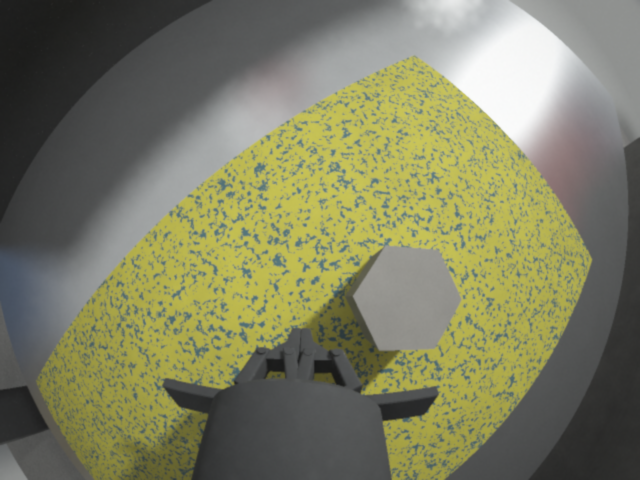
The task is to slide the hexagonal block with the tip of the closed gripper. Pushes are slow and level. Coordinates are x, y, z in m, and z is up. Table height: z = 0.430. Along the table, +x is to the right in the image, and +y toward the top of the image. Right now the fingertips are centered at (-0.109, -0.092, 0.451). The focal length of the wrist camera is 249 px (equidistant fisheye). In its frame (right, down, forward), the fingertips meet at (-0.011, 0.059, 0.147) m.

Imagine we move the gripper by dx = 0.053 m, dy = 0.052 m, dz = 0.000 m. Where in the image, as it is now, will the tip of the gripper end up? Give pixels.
(383, 253)

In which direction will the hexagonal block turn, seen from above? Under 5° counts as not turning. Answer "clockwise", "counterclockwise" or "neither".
clockwise

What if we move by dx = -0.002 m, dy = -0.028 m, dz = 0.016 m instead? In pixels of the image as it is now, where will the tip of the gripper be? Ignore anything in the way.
(296, 386)

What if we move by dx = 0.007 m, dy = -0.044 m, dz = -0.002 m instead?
(313, 398)
